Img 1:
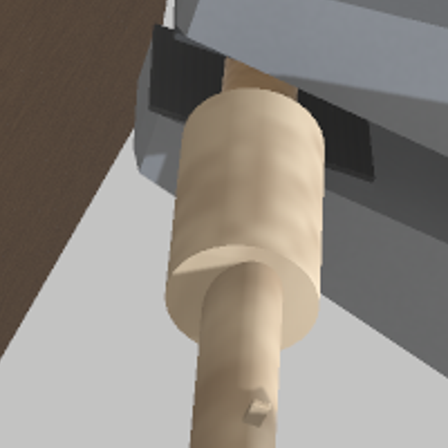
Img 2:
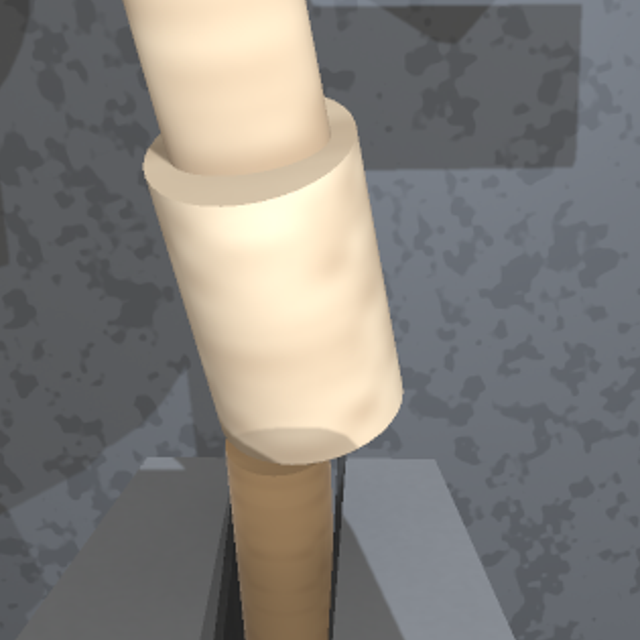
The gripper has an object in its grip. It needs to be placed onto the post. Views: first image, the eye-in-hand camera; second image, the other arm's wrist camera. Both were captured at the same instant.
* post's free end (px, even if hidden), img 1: (253, 153)
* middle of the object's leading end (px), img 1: (253, 144)
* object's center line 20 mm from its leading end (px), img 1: (241, 315)
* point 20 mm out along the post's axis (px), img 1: (240, 290)
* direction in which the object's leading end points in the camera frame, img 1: [0.00, -0.82, 0.57]
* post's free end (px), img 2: (277, 442)
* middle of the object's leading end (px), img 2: (311, 405)
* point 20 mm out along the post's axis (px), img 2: (256, 160)
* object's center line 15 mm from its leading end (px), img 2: (263, 203)
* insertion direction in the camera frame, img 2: [0.00, 0.72, 0.70]
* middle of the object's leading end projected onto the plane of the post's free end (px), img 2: (313, 436)
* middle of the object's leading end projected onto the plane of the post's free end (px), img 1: (255, 128)

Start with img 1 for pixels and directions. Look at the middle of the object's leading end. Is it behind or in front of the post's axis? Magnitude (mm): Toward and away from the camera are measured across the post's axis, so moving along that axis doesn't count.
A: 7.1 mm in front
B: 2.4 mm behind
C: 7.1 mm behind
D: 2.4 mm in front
D

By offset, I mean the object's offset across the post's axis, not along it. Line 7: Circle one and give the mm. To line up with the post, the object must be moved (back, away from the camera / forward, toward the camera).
Back, away from the camera, 2.4 mm

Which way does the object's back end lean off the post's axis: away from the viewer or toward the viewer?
away

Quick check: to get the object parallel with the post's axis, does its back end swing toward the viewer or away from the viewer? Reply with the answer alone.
toward

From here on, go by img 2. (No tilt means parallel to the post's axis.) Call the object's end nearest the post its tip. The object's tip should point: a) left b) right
a

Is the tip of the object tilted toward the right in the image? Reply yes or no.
yes
